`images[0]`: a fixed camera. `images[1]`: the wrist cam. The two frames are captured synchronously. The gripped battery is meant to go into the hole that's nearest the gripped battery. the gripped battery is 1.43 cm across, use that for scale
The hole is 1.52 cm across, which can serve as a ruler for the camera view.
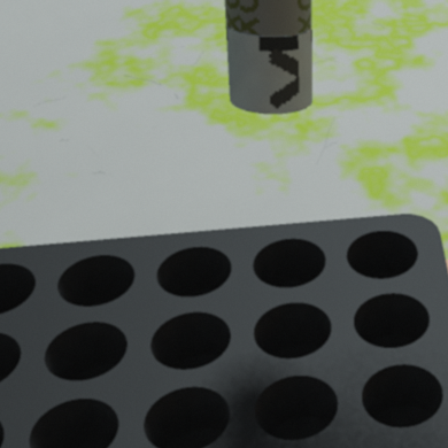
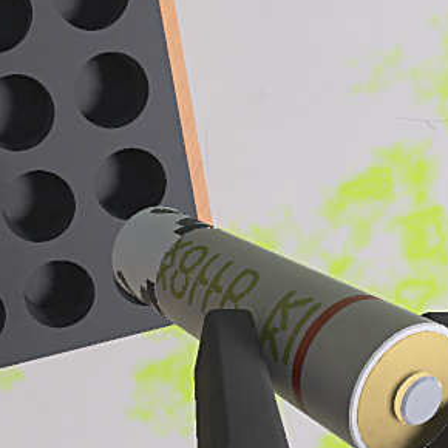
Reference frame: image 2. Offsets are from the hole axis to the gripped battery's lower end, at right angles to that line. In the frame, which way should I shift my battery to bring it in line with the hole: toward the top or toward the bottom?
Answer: top

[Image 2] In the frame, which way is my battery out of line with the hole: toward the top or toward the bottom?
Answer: bottom

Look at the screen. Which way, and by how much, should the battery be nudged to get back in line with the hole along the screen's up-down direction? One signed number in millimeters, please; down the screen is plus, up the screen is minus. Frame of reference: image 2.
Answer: -3 mm

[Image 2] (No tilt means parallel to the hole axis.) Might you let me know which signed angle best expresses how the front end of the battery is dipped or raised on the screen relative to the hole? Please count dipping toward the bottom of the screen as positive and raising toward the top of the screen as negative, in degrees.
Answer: -2°

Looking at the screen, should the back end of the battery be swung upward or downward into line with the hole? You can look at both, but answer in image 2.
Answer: upward

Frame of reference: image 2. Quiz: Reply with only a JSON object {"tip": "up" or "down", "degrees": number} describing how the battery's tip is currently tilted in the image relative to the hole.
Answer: {"tip": "up", "degrees": 2}

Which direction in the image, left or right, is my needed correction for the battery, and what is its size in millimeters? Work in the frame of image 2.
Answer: Right, 5 mm

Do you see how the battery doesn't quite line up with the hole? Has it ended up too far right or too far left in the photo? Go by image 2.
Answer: It's ended up too far left.

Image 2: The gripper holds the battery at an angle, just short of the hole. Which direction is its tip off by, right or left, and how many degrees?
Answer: Left, 16 degrees

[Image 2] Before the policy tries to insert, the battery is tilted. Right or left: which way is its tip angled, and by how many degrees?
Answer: Left, 16 degrees

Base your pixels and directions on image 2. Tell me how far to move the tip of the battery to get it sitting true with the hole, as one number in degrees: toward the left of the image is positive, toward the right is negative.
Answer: -16°
